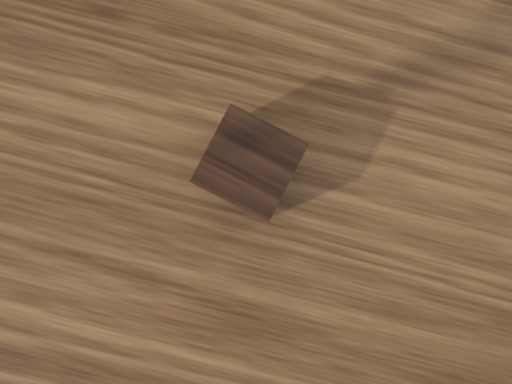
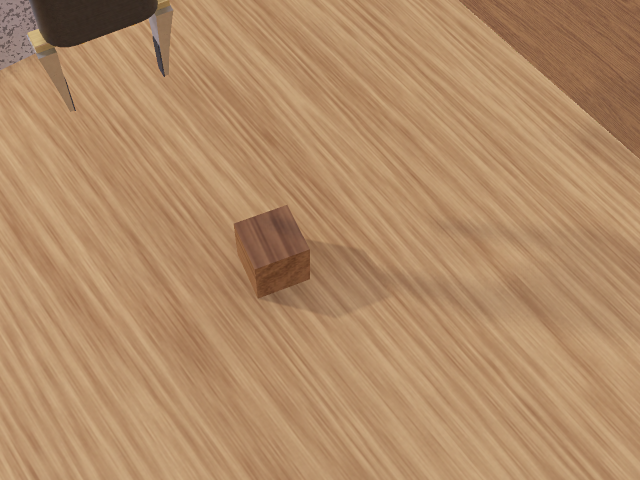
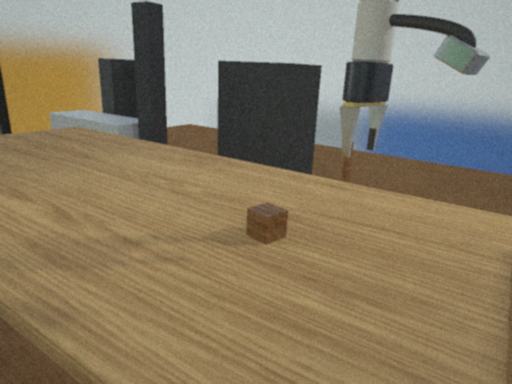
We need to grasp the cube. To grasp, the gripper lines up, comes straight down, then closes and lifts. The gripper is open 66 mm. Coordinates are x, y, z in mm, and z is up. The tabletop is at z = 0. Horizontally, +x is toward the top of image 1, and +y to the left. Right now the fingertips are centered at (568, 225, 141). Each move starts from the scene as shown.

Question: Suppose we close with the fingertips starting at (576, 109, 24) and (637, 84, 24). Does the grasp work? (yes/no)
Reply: no

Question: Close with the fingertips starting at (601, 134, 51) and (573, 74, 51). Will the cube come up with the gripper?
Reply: No

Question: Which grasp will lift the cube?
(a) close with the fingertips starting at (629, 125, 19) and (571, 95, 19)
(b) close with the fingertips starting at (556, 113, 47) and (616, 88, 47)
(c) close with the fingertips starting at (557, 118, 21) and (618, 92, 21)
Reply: (c)

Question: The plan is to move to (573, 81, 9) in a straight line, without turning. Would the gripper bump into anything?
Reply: Yes

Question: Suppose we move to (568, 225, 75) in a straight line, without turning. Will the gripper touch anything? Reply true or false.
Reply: false

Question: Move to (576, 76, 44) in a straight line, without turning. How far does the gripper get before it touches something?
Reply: All the way

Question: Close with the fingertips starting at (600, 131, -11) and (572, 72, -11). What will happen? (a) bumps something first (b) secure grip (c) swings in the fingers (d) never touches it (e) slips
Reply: a
